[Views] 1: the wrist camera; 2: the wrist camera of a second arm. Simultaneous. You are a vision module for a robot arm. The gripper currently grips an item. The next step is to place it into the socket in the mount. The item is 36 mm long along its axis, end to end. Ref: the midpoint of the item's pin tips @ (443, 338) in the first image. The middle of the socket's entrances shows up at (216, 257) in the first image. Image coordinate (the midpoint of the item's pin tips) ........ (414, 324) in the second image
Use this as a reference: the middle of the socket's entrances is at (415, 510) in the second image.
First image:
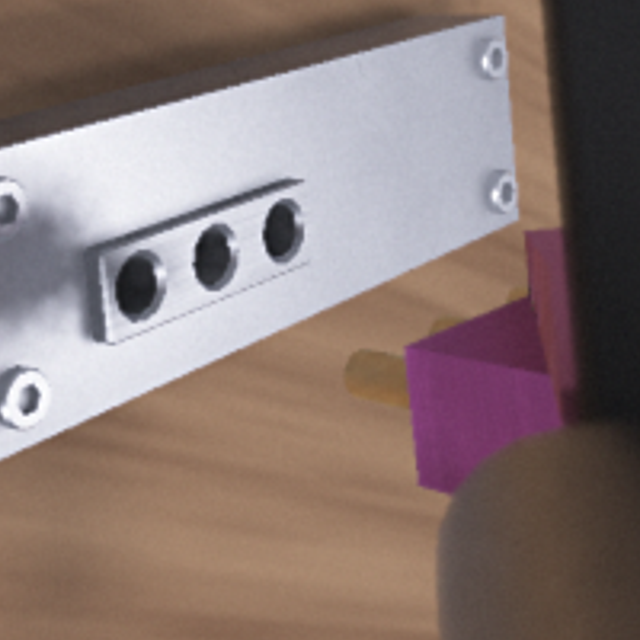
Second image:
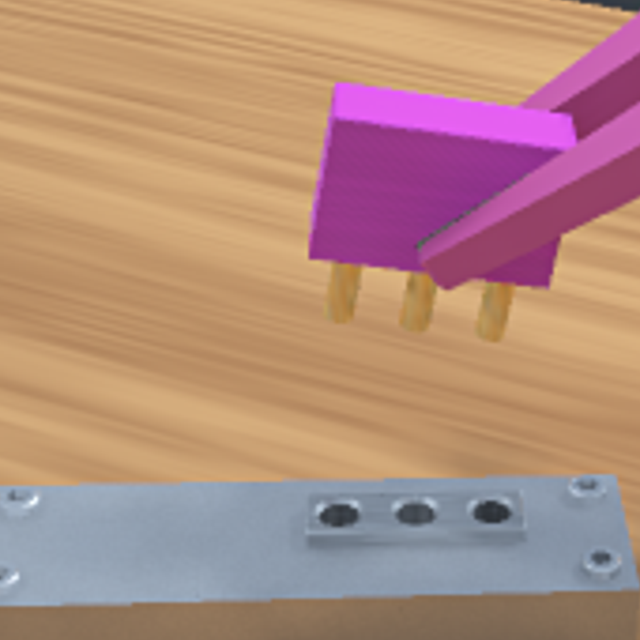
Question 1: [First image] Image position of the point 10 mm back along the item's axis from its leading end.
(518, 352)
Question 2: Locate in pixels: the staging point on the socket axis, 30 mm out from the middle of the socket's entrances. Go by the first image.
(435, 283)
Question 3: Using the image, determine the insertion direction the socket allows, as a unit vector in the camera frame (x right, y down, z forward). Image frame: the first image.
[-0.80, -0.02, 0.60]
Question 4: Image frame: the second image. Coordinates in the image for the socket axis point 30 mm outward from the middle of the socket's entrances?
(422, 343)
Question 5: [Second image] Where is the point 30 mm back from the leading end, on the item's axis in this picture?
(448, 153)
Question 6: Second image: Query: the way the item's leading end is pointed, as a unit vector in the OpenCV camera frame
[-0.21, 0.93, 0.31]
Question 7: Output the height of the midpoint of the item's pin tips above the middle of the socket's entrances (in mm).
29.7 mm
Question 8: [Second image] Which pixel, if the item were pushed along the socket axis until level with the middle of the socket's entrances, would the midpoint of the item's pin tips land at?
(408, 487)
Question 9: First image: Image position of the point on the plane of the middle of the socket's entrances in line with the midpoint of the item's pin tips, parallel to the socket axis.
(227, 307)
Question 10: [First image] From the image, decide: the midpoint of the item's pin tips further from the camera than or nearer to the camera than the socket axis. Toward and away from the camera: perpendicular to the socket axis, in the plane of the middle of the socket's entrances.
further
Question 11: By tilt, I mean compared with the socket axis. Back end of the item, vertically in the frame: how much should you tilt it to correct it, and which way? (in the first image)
2°, up
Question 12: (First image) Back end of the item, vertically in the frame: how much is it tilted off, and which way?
2°, down
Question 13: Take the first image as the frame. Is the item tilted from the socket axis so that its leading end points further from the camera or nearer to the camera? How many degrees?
further, 8 deg
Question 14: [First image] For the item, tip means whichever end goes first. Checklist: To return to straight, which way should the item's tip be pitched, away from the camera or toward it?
The tip should be pitched 8° toward the camera.
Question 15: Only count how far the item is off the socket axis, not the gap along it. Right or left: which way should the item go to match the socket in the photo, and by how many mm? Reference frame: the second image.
Right, 1.3 mm
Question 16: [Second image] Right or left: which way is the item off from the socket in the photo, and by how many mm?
Left, 1.3 mm
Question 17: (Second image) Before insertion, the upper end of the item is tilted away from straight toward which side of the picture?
Right
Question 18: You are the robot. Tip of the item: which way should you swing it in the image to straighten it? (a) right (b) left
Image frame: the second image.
a
